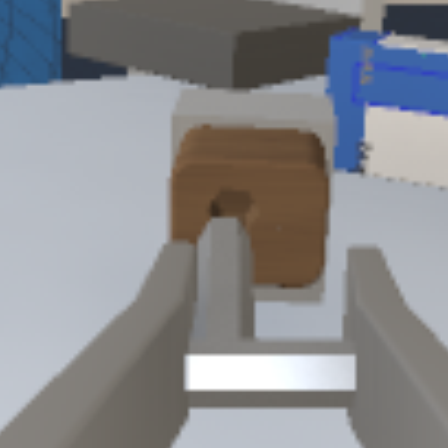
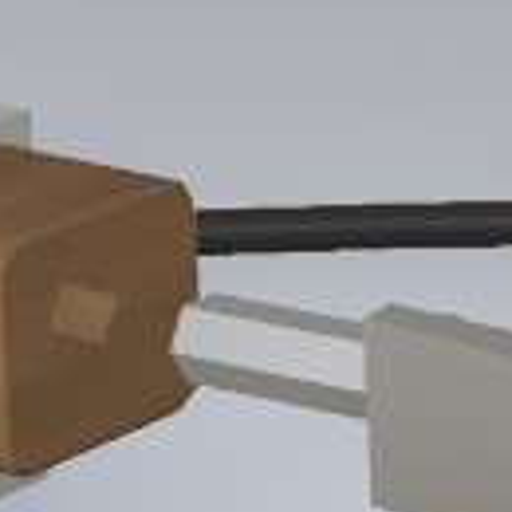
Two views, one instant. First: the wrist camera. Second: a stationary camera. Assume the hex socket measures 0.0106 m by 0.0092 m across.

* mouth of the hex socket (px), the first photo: (233, 211)
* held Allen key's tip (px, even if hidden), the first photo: (224, 238)
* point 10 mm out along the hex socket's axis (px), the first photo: (231, 228)
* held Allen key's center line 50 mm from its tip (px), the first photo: (223, 363)
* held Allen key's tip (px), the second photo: (195, 336)
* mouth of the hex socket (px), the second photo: (84, 309)
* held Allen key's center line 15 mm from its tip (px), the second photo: (312, 360)
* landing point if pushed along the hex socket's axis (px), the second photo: (77, 309)
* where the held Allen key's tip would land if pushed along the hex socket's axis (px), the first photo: (228, 209)
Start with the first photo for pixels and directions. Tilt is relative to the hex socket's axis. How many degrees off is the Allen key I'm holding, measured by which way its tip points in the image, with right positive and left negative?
-3°
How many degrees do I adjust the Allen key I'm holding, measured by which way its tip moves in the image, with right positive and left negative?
3°
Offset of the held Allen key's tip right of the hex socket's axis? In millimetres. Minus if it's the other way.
-1
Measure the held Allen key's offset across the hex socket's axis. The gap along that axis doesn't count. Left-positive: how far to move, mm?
-1 mm
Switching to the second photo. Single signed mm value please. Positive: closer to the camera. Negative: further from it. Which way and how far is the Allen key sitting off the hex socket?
1
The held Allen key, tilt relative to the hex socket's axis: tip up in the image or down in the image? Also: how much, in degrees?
down, 1°
